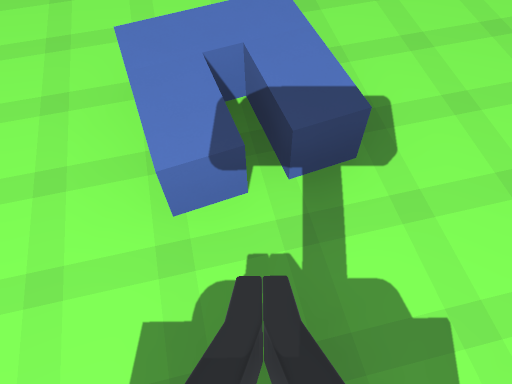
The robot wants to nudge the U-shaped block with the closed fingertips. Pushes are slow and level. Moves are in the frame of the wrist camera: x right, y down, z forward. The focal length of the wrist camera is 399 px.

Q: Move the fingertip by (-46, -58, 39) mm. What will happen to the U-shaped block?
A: It slides, and turns clockwise by about 35° (seen from above).

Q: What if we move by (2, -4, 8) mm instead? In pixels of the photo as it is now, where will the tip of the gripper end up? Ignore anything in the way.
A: (268, 277)

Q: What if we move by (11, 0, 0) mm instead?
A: (299, 296)

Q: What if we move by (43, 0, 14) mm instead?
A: (392, 285)

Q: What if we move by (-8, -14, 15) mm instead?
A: (236, 242)
